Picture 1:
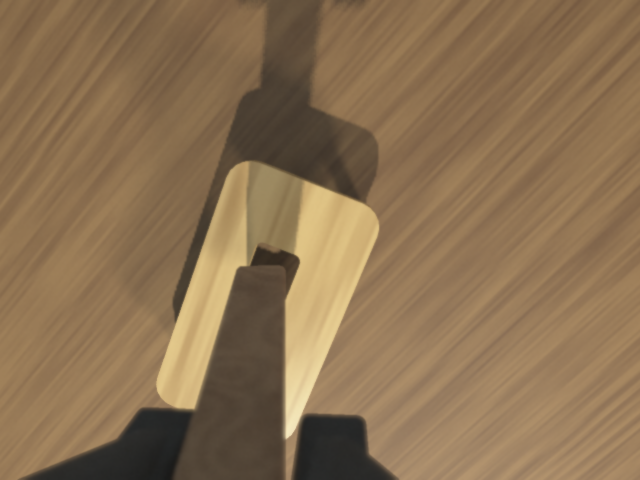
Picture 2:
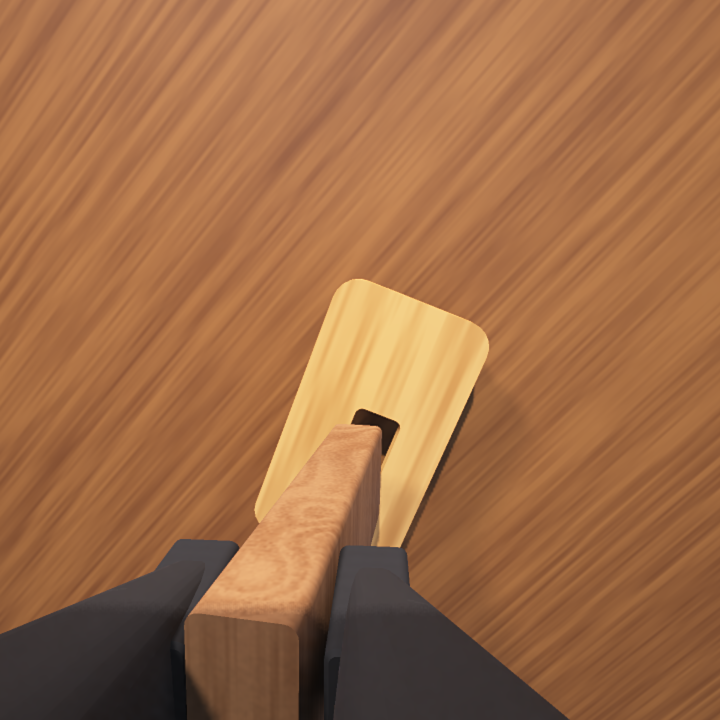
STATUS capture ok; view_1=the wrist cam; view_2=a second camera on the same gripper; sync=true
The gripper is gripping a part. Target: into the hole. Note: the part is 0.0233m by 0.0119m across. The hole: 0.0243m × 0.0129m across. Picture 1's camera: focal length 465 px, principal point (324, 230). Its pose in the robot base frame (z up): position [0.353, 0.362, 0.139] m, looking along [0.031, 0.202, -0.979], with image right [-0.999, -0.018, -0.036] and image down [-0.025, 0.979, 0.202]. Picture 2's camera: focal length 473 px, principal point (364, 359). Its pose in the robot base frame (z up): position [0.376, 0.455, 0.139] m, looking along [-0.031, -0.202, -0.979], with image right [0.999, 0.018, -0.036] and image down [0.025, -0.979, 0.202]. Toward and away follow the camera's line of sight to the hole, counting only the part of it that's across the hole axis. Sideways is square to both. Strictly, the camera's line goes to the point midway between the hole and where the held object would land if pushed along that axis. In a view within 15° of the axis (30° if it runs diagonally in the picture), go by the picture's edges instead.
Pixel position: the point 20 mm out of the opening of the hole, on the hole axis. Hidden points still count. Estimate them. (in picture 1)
(250, 317)

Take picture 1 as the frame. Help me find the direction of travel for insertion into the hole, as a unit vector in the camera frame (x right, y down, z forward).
[0.04, -0.20, 0.98]

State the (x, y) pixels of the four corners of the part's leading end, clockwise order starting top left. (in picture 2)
(333, 423), (382, 426), (379, 518), (332, 513)

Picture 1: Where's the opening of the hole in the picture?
(264, 289)

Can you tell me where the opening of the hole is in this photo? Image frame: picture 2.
(363, 454)

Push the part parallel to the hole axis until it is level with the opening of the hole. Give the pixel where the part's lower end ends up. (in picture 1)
(269, 293)

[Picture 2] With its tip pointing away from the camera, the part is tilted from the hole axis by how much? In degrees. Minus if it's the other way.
3

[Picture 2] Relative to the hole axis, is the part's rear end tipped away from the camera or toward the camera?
toward

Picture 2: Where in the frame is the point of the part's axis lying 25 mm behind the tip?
(334, 518)

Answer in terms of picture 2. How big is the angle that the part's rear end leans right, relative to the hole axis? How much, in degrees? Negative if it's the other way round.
-7

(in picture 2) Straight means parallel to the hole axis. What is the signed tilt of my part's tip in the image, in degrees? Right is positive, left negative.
7°

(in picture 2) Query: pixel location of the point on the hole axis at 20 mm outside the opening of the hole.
(360, 489)

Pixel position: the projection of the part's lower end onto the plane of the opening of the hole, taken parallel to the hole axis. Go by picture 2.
(359, 450)

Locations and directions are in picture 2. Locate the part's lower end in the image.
(356, 471)

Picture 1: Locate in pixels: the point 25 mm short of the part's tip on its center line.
(254, 365)

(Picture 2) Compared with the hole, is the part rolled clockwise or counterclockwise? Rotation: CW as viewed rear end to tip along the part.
counterclockwise

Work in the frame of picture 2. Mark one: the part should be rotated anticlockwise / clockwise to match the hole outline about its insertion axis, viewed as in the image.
clockwise

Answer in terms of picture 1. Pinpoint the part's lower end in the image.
(261, 310)

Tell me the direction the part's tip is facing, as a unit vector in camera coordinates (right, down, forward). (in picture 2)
[0.15, -0.14, 0.98]

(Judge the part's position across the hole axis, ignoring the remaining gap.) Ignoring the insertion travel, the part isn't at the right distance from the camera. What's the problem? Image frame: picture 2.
It's too close to the camera.

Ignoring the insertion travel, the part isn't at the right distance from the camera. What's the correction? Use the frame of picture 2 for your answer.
Move it farther from the camera.

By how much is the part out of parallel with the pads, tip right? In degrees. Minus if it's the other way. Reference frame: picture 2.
7

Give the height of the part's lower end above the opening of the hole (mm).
12.8

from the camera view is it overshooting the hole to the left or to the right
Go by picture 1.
to the right

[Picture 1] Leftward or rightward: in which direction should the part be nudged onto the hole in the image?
Leftward
